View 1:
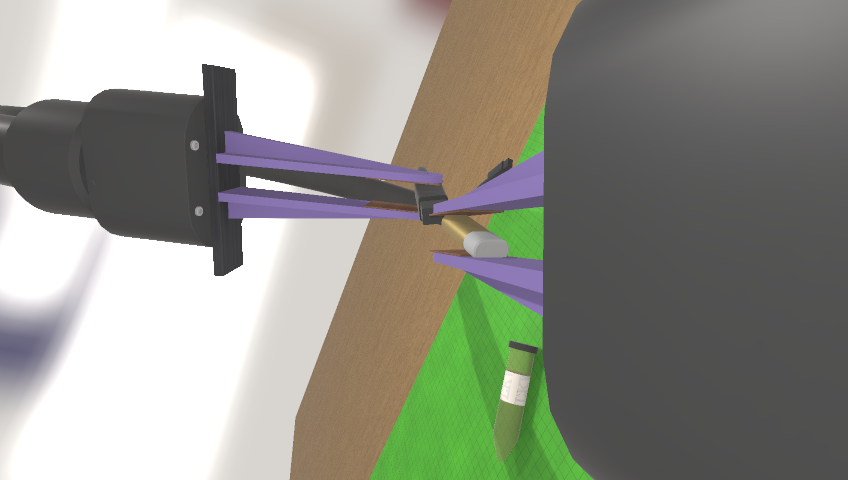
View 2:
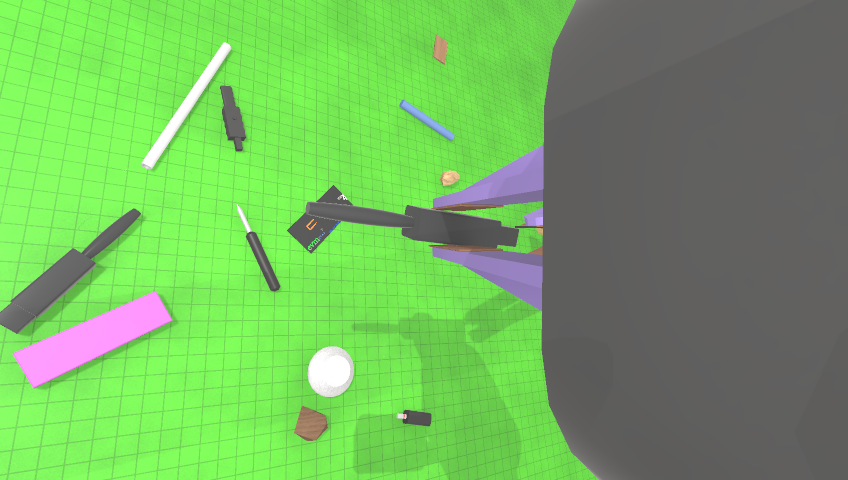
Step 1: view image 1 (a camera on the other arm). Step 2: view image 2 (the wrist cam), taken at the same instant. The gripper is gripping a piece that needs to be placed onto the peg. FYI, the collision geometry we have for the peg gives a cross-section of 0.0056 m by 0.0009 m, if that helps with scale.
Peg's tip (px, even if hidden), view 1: [441, 211]
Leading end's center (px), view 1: [436, 216]
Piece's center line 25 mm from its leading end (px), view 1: [431, 199]
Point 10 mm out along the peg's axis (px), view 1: [435, 206]
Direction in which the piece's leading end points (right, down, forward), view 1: [0.10, 0.38, -0.92]
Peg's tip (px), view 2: [519, 227]
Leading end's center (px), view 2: [508, 235]
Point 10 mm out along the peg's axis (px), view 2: [505, 227]
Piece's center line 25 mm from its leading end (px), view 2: [463, 229]
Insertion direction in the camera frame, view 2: [0.77, -0.01, 0.64]
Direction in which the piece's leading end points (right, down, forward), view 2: [0.85, 0.10, 0.51]
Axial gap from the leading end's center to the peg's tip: 7.6 mm
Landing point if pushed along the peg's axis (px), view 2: [519, 235]
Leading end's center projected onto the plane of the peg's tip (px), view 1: [440, 220]
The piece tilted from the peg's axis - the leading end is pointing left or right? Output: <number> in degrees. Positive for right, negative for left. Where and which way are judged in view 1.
-10
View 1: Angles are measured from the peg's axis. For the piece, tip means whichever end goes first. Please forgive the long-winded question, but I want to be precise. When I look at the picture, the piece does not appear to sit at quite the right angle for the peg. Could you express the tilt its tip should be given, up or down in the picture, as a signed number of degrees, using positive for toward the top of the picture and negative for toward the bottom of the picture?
+6°
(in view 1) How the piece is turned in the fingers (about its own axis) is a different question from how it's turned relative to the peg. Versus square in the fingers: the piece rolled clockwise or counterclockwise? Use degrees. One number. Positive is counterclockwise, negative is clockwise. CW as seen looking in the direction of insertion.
-9
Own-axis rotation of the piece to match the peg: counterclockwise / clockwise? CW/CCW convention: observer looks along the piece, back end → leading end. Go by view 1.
Counterclockwise
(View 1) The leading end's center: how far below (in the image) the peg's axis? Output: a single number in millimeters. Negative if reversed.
3.9
